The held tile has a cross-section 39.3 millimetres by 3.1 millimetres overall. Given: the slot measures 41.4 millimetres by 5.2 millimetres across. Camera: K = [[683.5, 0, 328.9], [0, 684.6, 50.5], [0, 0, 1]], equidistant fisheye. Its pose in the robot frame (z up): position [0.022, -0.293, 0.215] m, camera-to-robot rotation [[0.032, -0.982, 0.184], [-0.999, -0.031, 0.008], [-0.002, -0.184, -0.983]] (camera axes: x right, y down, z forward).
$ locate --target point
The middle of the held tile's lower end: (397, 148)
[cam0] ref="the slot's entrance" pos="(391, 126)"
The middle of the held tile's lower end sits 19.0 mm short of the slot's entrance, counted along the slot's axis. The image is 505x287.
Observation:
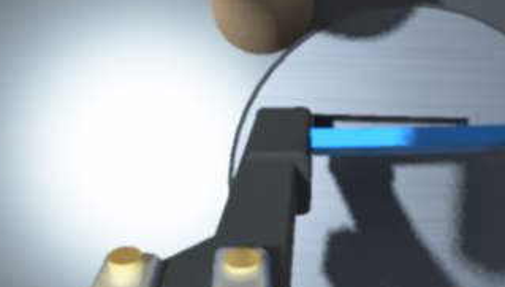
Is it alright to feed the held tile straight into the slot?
Not yet. Twist the held tile 3° clockwise, as seen from its tail end. Move the held tile 6.5 mm up in the image. Then push it straight in.

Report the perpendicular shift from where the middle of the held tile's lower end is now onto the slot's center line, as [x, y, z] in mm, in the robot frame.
[6.5, -0.1, 0.0]

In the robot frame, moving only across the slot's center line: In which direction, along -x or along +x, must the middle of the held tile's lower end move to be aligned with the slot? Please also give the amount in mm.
+x, 6.5 mm

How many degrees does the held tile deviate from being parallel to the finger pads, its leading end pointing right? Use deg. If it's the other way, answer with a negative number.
-1

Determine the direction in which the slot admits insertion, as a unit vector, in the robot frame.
[0.00, 0.00, -1.00]
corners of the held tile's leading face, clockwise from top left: (313, 143), (478, 138), (478, 151), (313, 156)
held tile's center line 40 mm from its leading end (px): (422, 138)
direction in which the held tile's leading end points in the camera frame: [-0.02, 0.18, 0.98]
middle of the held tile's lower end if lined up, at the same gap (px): (398, 120)
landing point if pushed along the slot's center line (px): (390, 151)
